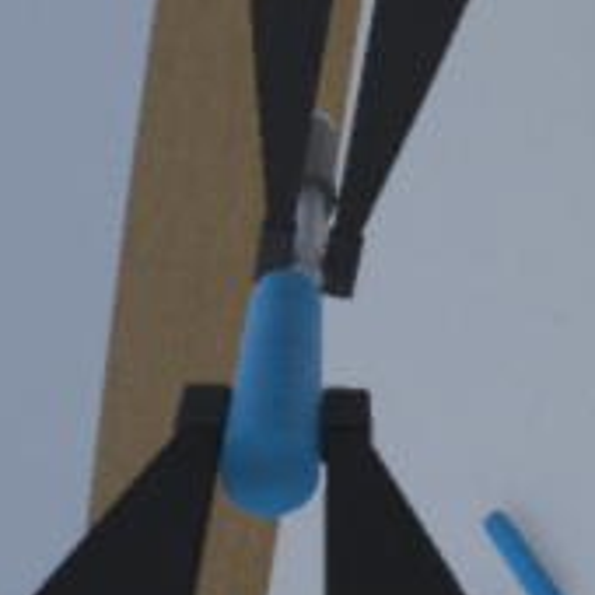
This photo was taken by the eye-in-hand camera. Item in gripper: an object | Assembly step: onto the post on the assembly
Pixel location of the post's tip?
(306, 278)
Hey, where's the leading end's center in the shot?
(286, 301)
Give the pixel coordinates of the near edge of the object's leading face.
(289, 268)
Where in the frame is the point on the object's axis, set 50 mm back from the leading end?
(276, 405)
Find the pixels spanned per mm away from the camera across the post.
4.5
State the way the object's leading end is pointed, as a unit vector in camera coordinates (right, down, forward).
[0.04, -0.25, 0.97]
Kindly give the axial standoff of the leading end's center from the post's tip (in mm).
16.1 mm
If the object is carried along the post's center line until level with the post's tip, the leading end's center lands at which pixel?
(289, 275)
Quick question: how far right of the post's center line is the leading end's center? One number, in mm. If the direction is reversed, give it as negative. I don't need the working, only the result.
-3.7
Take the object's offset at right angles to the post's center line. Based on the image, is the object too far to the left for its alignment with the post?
Yes
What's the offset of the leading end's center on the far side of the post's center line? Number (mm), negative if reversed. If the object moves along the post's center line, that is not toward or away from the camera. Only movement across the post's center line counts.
-0.3
